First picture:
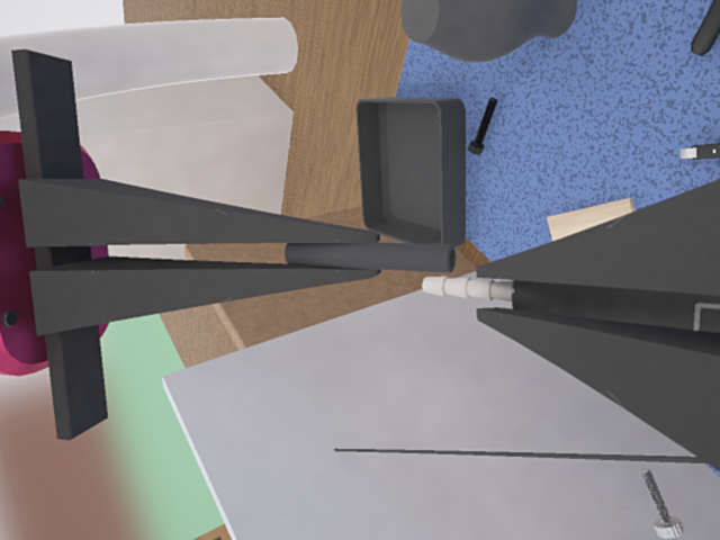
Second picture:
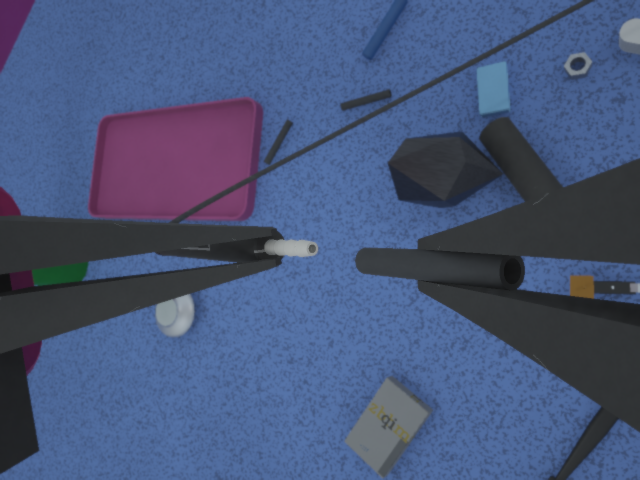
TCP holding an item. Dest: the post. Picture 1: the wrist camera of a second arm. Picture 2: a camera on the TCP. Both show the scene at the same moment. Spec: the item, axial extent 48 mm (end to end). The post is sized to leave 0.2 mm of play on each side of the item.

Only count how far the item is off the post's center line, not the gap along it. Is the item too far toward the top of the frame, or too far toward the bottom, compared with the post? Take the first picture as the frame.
Too far toward the top

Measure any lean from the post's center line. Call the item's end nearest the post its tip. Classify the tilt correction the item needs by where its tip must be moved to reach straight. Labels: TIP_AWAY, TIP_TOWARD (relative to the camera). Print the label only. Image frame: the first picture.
TIP_TOWARD

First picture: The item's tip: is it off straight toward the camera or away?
Away, by 5°.

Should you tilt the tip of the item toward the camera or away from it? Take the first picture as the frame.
toward

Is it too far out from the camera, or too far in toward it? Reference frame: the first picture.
Too far out from the camera, 16.2 mm.

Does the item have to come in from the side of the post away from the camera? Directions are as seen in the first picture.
Yes

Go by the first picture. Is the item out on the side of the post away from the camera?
Yes
